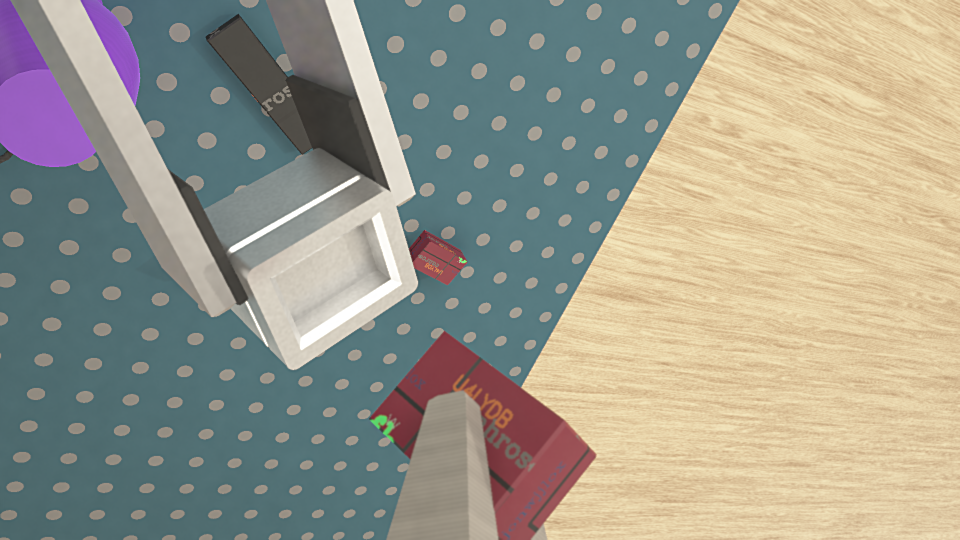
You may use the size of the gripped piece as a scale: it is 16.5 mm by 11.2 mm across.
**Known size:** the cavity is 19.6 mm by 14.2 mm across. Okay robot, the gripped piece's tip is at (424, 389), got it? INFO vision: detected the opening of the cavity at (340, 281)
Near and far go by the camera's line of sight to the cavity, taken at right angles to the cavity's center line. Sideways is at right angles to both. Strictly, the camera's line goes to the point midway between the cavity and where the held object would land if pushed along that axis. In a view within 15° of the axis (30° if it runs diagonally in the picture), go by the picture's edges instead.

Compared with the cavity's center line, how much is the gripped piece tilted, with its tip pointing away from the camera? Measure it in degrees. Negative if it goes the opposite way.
+3

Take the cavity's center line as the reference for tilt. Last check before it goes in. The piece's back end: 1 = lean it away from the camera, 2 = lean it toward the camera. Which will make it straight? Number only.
1

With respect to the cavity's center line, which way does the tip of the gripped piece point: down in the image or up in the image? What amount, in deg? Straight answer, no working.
0 degrees

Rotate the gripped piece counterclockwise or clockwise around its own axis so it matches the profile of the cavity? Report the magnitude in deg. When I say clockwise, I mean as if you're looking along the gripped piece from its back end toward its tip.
clockwise, 21 degrees

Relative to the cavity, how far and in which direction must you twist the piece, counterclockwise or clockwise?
Twist it 21° clockwise.

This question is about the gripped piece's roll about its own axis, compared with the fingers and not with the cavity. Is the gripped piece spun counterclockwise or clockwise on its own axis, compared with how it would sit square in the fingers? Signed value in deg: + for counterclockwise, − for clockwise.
0

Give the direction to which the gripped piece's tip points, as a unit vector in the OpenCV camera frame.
[-0.61, -0.38, 0.69]

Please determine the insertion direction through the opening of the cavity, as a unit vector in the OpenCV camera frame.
[-0.63, -0.41, 0.65]

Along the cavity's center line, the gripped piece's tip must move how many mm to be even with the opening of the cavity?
29.3 mm

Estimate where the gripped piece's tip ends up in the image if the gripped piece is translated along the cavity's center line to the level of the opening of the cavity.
(324, 303)
